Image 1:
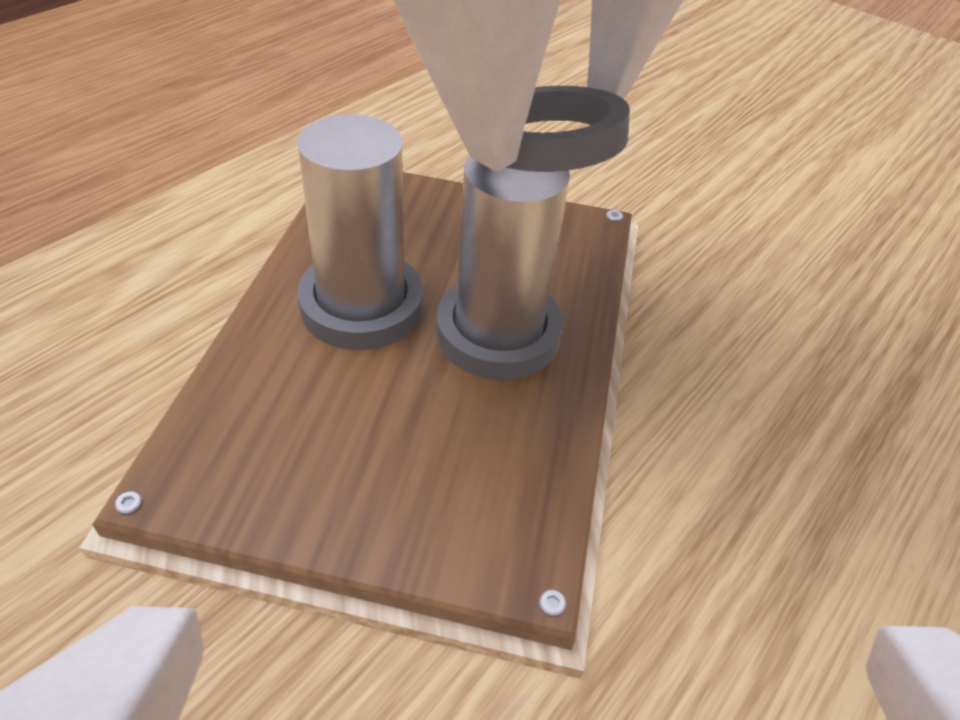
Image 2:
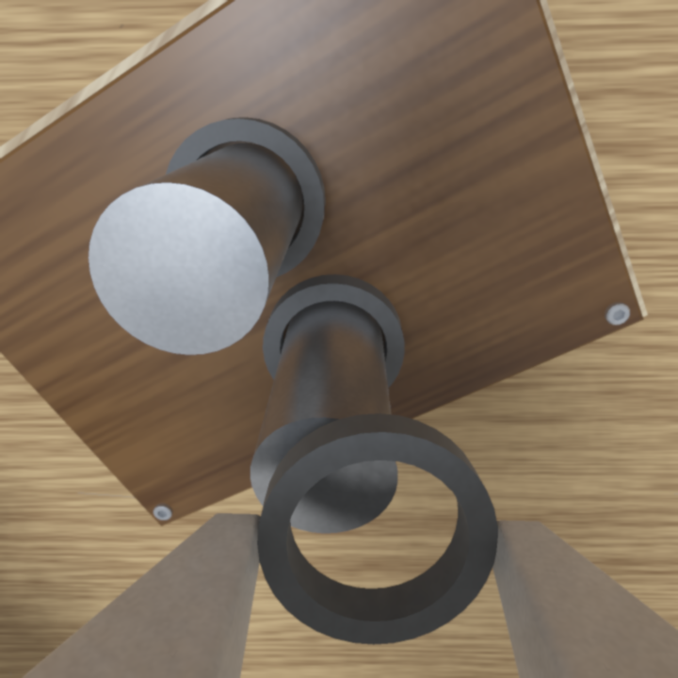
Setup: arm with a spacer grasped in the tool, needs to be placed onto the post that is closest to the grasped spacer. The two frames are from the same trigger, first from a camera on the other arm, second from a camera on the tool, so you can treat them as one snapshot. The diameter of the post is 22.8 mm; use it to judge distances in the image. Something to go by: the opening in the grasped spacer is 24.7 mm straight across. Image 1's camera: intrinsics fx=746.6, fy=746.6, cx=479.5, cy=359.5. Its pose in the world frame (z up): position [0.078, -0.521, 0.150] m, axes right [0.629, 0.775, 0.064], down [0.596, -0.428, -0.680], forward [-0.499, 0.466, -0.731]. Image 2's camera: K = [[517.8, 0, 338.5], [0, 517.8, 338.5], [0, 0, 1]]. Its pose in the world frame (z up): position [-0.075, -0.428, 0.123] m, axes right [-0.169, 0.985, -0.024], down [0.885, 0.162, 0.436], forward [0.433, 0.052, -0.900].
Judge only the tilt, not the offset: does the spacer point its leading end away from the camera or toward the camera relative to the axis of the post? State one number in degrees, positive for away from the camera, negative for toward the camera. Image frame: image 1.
-9
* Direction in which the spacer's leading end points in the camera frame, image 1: [0.07, 0.79, 0.60]
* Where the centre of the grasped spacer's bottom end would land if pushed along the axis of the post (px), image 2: [372, 492]
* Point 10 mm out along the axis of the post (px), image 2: [320, 528]
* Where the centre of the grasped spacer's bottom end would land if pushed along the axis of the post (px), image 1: [547, 161]
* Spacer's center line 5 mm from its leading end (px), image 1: [550, 118]
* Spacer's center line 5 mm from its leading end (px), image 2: [377, 536]
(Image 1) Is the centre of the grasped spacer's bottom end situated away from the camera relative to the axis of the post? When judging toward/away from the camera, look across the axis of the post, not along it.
Yes
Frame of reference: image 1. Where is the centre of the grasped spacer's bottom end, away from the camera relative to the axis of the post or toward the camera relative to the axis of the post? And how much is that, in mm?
Away, 4.8 mm
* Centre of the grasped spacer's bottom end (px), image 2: [374, 516]
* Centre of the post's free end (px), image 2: [324, 478]
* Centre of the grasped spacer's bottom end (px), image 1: [551, 141]
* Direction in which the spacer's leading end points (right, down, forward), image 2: [-0.02, -0.24, 0.97]
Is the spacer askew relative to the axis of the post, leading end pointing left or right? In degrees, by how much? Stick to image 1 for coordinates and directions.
Right, 9°
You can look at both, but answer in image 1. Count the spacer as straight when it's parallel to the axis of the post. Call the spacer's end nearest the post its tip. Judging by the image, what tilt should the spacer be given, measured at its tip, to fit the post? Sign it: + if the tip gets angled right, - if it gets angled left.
-9°
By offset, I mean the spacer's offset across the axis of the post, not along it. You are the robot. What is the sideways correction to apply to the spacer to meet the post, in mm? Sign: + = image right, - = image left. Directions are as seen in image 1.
-6.3 mm
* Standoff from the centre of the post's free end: 5.0 mm
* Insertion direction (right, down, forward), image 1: [-0.06, 0.68, 0.73]
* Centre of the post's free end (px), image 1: [517, 170]
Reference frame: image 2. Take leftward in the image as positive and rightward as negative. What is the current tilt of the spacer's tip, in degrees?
2°
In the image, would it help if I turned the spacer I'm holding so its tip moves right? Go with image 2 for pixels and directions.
Yes
